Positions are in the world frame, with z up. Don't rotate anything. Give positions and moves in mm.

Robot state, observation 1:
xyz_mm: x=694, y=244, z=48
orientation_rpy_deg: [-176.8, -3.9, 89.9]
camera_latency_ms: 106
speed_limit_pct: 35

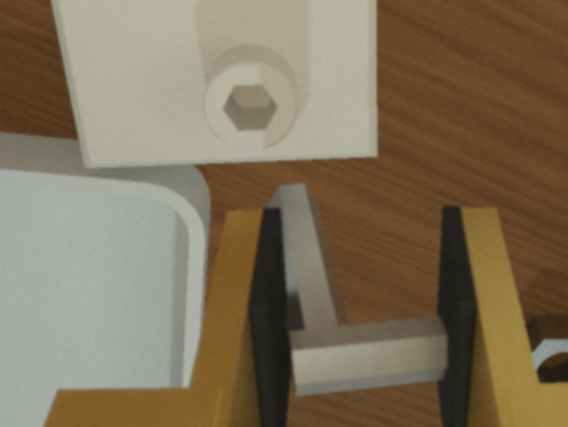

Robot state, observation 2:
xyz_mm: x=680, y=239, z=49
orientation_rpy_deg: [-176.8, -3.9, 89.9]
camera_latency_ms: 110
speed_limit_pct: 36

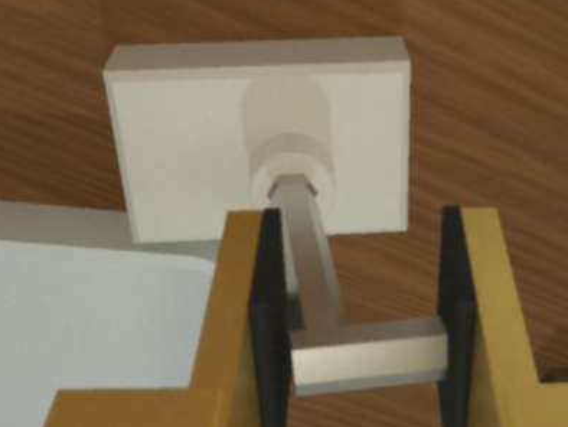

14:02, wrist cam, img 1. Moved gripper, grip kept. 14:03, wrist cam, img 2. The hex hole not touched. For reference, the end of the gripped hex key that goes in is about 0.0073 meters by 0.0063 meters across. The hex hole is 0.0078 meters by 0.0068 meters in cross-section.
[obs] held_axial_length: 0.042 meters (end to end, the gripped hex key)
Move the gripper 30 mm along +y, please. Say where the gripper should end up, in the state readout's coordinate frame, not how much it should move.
x=680, y=269, z=49

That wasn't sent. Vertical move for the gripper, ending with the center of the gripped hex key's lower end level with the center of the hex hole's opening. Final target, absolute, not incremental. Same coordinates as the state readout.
x=680, y=239, z=47

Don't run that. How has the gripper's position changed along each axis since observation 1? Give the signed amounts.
x=-14, y=-5, z=1

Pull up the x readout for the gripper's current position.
680 mm
